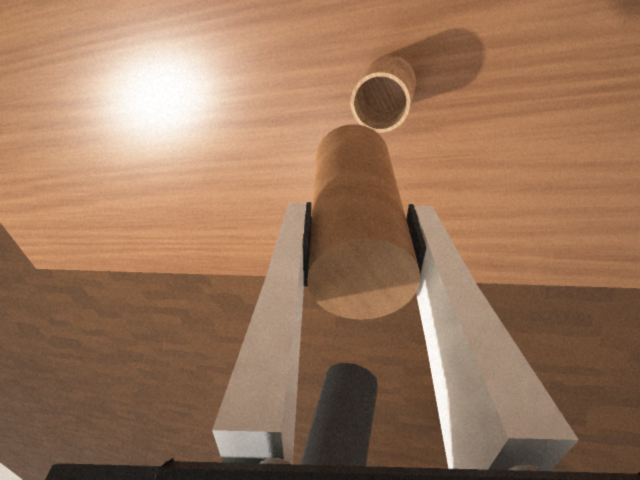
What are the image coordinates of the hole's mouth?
(379, 103)

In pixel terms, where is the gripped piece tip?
(351, 159)

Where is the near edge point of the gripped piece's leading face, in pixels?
(366, 126)

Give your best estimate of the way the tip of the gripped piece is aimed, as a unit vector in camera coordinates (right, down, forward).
[0.02, -0.62, 0.78]

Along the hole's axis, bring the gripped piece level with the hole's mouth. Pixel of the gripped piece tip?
(380, 96)

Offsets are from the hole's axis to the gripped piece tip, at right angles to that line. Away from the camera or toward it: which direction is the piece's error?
Toward the camera.

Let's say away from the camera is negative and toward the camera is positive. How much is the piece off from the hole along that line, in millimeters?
+4.3 mm

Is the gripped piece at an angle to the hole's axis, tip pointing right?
no

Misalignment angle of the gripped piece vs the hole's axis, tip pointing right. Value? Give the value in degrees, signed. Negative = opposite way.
-13

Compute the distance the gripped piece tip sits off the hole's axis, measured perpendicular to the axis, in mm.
4.5 mm
